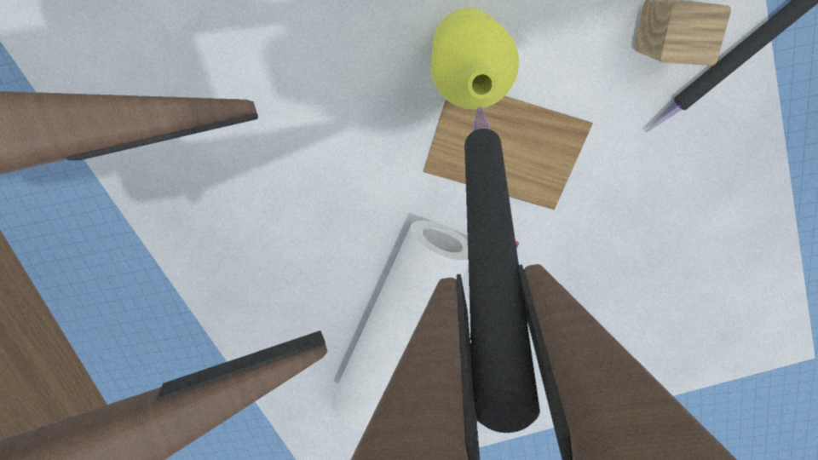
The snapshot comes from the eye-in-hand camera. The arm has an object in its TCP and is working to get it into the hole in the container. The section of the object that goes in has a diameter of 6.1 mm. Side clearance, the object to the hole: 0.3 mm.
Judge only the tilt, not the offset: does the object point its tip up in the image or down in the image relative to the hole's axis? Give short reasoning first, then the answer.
Tip at (479, 108)
50 mm back along its center line: (488, 213)
If it were straight, that would be at (496, 167)
The difference has a component of 48.2 px down in the image
At about 4.72 px/mm, that's 48.2 / 4.72 = 10.2 mm
Its tail end leans asin(10.2 / 50) = 12° that way, so its tip points up in the image
Answer: Up
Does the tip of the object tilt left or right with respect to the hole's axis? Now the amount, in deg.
Right, 1 degree
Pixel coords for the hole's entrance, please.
(482, 84)
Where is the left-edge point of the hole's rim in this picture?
(471, 84)
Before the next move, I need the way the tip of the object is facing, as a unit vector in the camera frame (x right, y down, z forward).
[0.06, -0.61, 0.79]
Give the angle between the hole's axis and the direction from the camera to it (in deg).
11 degrees
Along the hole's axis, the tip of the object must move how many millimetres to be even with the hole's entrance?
Unclear when looking along the axis: probably 17 to 36 mm. A side view would help.
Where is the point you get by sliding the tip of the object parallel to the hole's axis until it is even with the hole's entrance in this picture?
(472, 85)
